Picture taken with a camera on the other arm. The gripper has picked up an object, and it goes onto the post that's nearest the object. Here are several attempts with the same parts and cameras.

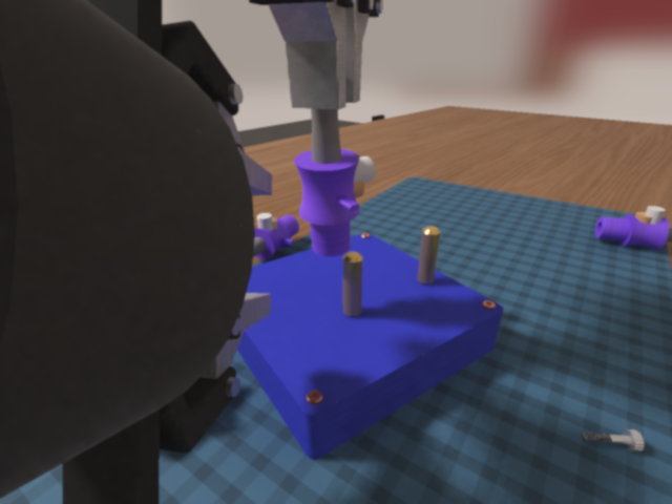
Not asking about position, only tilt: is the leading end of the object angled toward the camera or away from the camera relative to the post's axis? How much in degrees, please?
6° away
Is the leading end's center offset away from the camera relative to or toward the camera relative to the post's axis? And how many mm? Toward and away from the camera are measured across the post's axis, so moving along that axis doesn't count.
2.4 mm away
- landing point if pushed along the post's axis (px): (331,252)

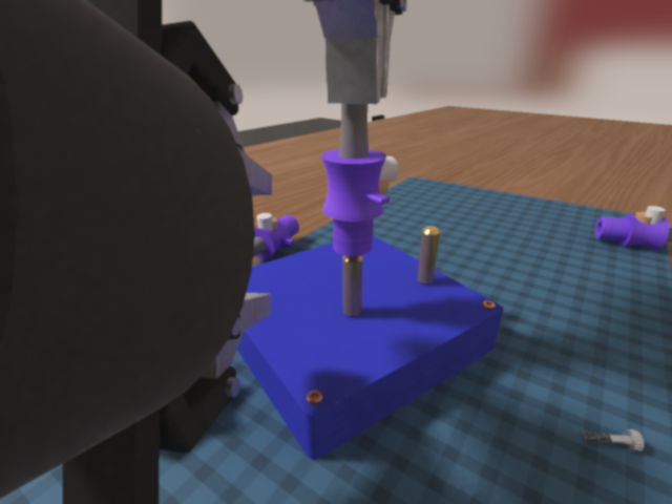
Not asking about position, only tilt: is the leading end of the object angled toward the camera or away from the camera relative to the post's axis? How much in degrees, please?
0°
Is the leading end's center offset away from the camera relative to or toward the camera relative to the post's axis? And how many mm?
0.0 mm
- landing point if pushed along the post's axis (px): (352,254)

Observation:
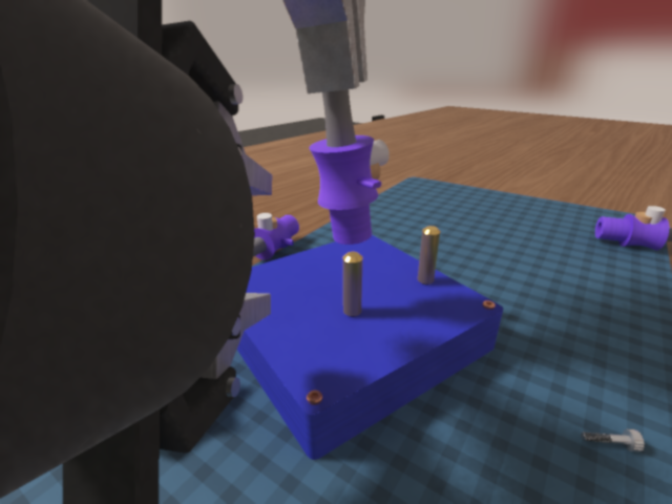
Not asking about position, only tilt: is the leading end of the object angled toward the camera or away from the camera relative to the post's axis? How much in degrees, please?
1° away
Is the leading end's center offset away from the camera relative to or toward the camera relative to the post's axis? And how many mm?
2.6 mm away
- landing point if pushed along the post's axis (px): (352,251)
